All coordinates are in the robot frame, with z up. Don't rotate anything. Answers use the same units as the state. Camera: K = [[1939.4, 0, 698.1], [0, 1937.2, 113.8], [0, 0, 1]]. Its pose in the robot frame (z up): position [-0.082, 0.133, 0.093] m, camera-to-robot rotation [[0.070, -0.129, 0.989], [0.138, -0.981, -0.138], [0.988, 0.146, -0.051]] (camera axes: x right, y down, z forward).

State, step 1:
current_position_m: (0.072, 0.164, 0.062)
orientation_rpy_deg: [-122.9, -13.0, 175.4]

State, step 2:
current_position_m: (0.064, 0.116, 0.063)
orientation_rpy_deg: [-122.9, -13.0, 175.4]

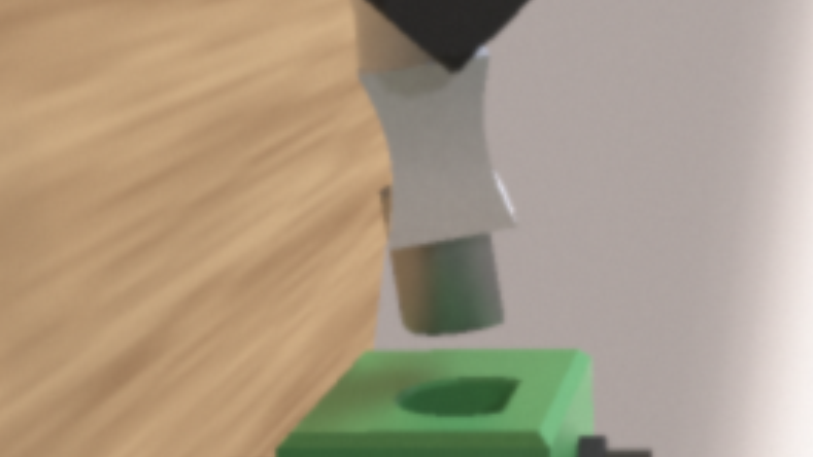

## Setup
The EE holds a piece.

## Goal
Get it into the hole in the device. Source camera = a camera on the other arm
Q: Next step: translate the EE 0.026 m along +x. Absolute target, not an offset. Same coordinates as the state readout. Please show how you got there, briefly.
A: Now at (0.064, 0.116, 0.063)
Move by (0.026, 0.000, 0.000)
x: 0.064 + 0.026 = 0.090
y: 0.116 + 0.000 = 0.116
z: 0.063 + 0.000 = 0.063
Answer: (0.090, 0.116, 0.063)

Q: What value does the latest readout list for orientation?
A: [-122.9, -13.0, 175.4]

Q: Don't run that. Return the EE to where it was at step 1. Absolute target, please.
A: (0.072, 0.164, 0.062)
